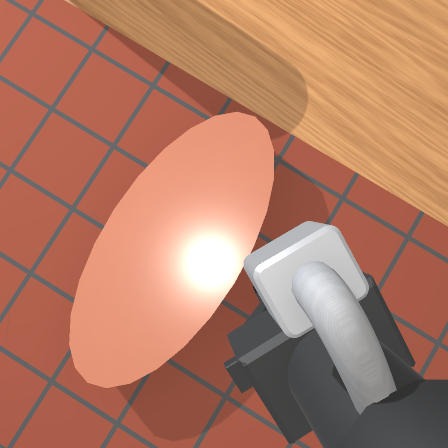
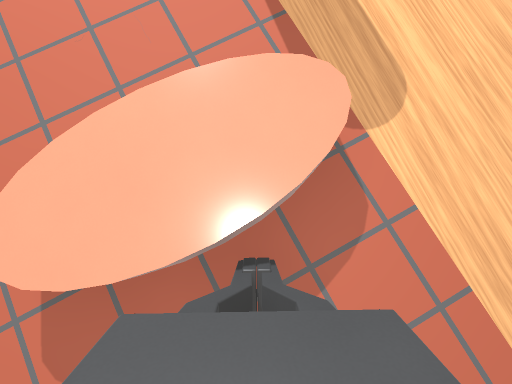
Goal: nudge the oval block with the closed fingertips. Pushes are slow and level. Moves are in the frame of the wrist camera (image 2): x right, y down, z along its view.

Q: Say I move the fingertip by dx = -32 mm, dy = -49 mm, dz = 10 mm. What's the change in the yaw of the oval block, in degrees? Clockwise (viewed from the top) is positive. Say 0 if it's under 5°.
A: 0

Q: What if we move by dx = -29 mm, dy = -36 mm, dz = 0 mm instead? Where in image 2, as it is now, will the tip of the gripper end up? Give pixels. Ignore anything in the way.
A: [202, 213]

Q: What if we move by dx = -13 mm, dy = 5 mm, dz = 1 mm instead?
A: [233, 287]

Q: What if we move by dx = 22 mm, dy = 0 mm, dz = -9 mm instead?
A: [299, 286]

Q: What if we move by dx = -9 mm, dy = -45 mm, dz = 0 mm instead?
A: [239, 197]
